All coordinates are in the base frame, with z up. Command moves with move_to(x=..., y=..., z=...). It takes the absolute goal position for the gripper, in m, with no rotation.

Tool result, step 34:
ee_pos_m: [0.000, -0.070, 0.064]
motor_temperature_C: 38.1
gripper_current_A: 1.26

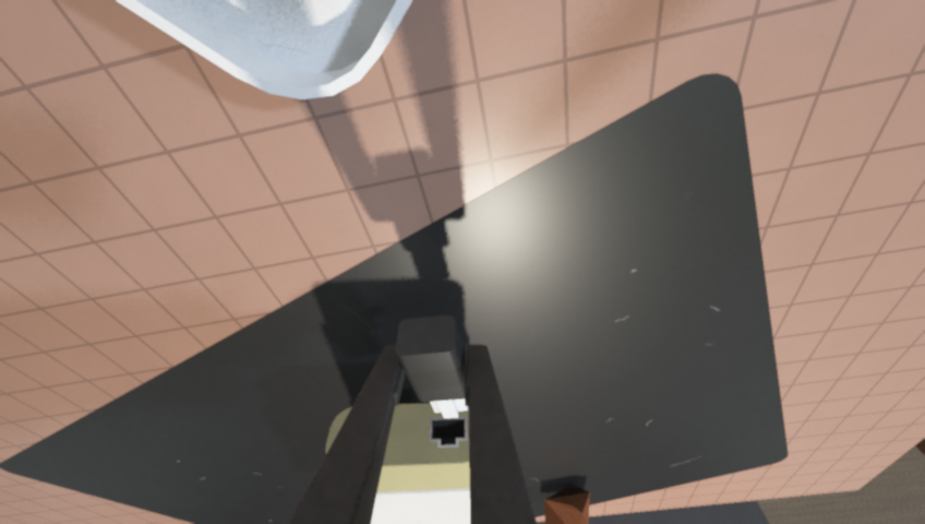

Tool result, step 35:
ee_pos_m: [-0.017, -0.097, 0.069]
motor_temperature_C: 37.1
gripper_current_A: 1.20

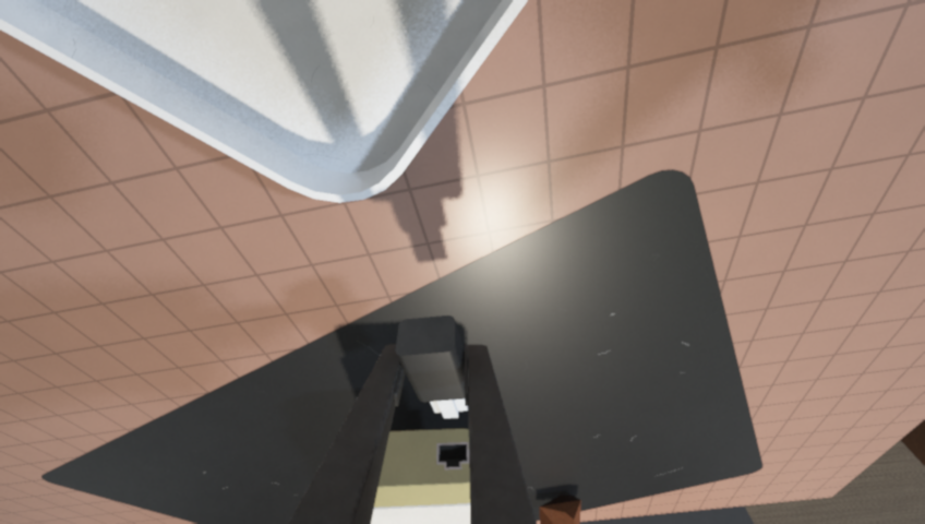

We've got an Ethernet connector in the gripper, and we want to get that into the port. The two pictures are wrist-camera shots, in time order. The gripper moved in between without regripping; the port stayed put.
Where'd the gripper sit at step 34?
[0.000, -0.070, 0.064]

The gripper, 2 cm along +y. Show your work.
Now at [-0.017, -0.097, 0.069]
Move by [0.000, 0.020, 0.000]
x: -0.017 + 0.000 = -0.017
y: -0.097 + 0.020 = -0.077
z: 0.069 + 0.000 = 0.069
=> move_to(x=-0.017, y=-0.077, z=0.069)
